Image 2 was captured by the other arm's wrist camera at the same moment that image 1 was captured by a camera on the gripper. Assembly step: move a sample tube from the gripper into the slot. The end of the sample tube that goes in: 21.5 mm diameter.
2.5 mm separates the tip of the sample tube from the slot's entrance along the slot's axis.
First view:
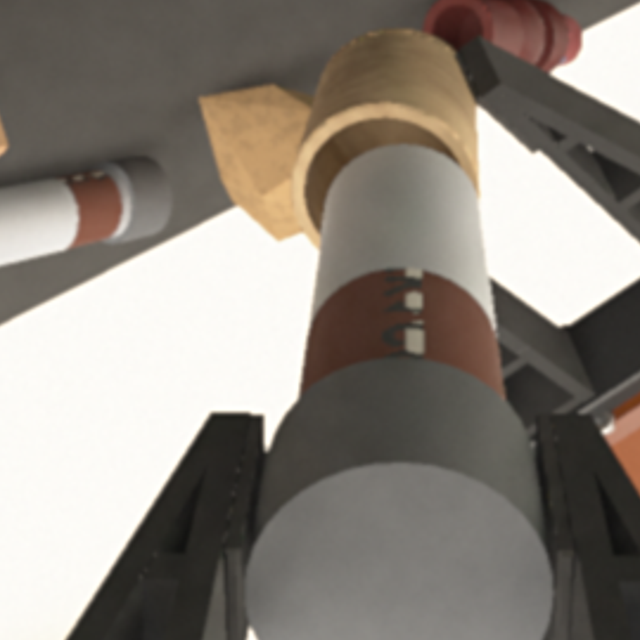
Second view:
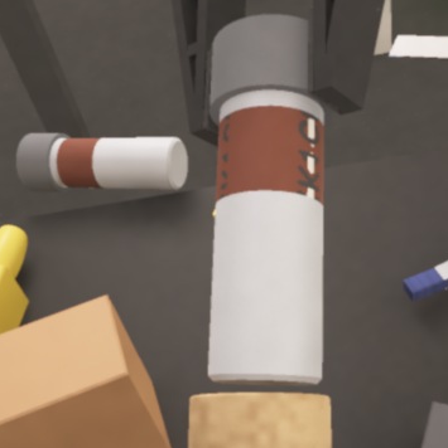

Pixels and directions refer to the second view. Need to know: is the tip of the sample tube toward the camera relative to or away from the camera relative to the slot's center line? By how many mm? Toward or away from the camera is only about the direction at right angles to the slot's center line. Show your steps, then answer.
The second view: leading end at (264, 382), slot at (259, 397)
The first view: leading end at (402, 213), slot at (385, 193)
Let g be the gap along the axis, d the offset away from the second view's camera, and s the offset to the right in the second view
s ≈ 0.9 mm
In the second view it looks 2.6 mm out along the axis: 1.0 g - 0.06 d = 2.6
In the first view it looks 2.8 mm across the axis (right is positive): -0.71 d + 0.71 s = 2.8
Solving: g = 2.4 mm, d = -3.0 mm
Answer: Toward, 3.0 mm
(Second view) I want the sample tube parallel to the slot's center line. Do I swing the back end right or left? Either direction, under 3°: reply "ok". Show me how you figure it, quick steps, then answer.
Leading end at (264, 382)
50 mm back along its center line: (271, 136)
If it were straight, that would be at (264, 139)
The difference has a component of 6.7 px right
At about 4.84 px/mm, that's 6.7 / 4.84 = 1.4 mm
Its back end leans asin(1.4 / 50) = 2° that way, so its leading end points left
Answer: ok
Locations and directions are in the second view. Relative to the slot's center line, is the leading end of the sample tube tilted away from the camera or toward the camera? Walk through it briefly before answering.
Leading end at (264, 382)
50 mm back along its center line: (271, 136)
If it were straight, that would be at (264, 139)
The difference has a component of 3.0 px toward the camera
At about 2.12 px/mm, that's 3.0 / 2.12 = 1.4 mm
Its back end leans asin(1.4 / 50) = 2° that way, so its leading end points away from the camera
Answer: Away
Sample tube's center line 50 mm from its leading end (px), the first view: (400, 444)
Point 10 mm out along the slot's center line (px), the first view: (380, 226)
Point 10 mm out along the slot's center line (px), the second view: (259, 345)
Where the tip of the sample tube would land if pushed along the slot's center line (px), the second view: (264, 396)
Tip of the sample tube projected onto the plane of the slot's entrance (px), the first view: (403, 205)
